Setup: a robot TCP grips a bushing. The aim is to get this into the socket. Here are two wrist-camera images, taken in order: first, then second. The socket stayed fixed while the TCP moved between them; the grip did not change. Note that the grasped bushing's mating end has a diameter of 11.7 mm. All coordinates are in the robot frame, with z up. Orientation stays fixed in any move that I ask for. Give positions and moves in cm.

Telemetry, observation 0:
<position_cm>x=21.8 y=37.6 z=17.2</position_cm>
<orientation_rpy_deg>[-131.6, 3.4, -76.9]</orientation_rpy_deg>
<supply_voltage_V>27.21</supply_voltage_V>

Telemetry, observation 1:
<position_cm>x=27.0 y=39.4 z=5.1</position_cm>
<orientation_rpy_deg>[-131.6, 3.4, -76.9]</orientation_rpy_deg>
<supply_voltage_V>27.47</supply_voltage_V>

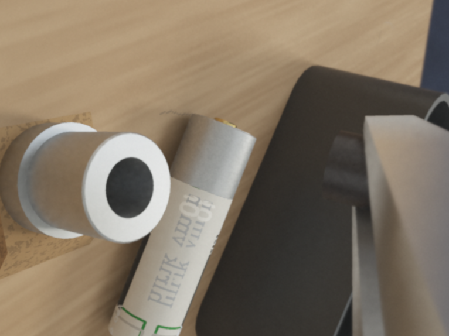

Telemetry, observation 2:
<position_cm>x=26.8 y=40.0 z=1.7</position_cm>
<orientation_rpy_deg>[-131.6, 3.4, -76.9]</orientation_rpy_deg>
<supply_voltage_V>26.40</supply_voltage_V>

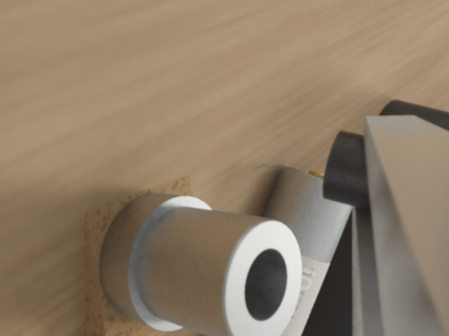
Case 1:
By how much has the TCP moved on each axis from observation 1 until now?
x=-0.2 y=0.6 z=-3.4
